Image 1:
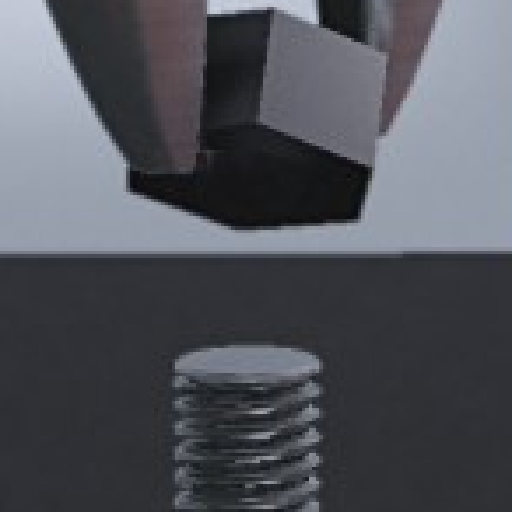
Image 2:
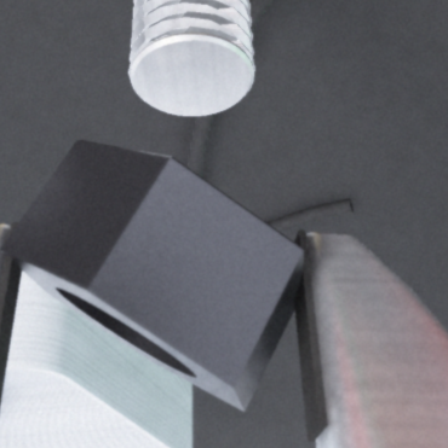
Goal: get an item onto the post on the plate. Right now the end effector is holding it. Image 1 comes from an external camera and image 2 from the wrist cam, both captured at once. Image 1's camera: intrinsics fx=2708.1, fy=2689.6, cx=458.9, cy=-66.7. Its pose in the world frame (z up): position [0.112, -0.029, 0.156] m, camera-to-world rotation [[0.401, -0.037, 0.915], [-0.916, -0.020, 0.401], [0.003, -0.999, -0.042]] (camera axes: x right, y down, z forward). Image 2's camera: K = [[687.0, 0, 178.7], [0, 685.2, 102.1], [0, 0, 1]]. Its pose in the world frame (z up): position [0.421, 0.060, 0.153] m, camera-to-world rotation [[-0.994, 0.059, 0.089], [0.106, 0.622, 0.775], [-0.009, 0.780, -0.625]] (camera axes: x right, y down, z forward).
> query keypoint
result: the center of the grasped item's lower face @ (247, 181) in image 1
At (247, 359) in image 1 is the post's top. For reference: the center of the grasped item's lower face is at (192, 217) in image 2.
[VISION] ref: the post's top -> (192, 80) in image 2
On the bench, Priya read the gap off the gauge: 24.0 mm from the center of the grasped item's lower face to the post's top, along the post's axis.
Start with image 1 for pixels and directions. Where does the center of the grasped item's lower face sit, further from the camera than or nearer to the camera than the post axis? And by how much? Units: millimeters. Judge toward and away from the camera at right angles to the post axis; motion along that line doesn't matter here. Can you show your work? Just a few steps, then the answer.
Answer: Image 1: leading end at (247, 181), post at (247, 359)
Image 2: leading end at (192, 217), post at (192, 80)
Let g be the gap along the axis, d the offset away from image 1's camera, and s the offset to the right in image 1
s ≈ 0.0 mm
In image 1 it looks 23.5 mm out along the axis: 0.98 g + 0.2 d = 23.5
In image 2 it looks 0.0 mm across the axis (right is positive): -0.84 d - 0.55 s = 0.0
Solving: g = 24.0 mm, d = 0.0 mm
Final answer: 0.0 mm
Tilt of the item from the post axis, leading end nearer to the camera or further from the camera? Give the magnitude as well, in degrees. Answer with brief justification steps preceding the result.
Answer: If it were straight, the item would be seen about 82° from end-on
It's seen about 113° from end-on
Its rear end leans 113 - 82 = 31° further from the camera, so its leading end points nearer to the camera
Final answer: 31° nearer
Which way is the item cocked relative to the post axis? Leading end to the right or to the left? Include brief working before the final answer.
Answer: Leading end at (247, 181)
10 mm back along its center line: (256, 113)
If it were straight, that would be at (247, 106)
The difference has a component of 9.5 px to the right
At about 7.51 px/mm, that's 9.5 / 7.51 = 1.3 mm
Its rear end leans asin(1.3 / 10) = 7° that way, so its leading end points to the left
Final answer: left
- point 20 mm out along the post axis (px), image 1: (247, 211)
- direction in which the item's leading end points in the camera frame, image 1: [-0.09, 0.87, -0.48]
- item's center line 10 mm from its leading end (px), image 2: (154, 283)
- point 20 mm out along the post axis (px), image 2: (192, 191)
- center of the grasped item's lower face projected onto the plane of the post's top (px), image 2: (192, 80)
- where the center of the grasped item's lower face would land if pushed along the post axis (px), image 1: (247, 359)
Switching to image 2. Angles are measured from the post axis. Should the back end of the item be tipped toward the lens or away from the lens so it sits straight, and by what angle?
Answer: Toward the lens, 12°
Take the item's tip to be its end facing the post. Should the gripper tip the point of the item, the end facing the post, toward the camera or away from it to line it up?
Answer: Away from it
